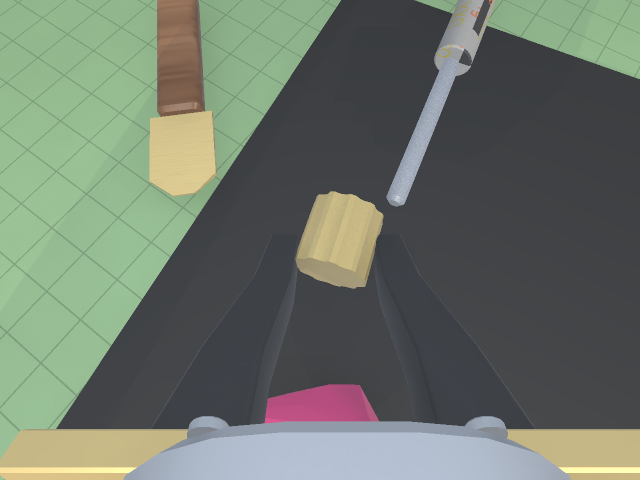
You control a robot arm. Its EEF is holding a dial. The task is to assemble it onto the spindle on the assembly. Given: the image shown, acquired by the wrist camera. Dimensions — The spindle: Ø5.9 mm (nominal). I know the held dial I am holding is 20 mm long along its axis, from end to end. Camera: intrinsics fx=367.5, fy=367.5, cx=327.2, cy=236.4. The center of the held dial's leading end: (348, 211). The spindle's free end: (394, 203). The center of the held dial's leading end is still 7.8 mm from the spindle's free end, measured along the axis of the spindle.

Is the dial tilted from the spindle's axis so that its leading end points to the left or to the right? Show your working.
Leading end at (348, 211)
20 mm back along its center line: (329, 272)
If it were straight, that would be at (321, 270)
The difference has a component of 7.8 px to the right
At about 3.54 px/mm, that's 7.8 / 3.54 = 2.2 mm
Its back end leans asin(2.2 / 20) = 6° that way, so its leading end points to the left
=> Left

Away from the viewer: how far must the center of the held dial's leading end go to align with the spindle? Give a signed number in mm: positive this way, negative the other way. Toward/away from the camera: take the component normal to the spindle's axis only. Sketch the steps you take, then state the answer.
Leading end at (348, 211), spindle at (394, 203)
Gap along the axis ≈ 7.8 mm
Pushed straight on, it lands at (358, 190)
Its miss has a component of 1.6 px away from the viewer
Scale that way ≈ 1.5 px/mm
Offset = 1.6 / 1.5 = 1.1 mm
=> -1.1

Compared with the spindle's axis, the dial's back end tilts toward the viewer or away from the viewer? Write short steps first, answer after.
If it were straight, the dial would be seen about 67° from end-on
It's seen about 64° from end-on
Its back end leans 67 - 64 = 3° toward the viewer, so its leading end points away from the viewer
=> Toward

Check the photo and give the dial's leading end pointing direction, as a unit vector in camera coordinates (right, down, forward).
[0.29, -0.89, 0.36]

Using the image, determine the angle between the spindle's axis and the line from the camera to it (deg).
63
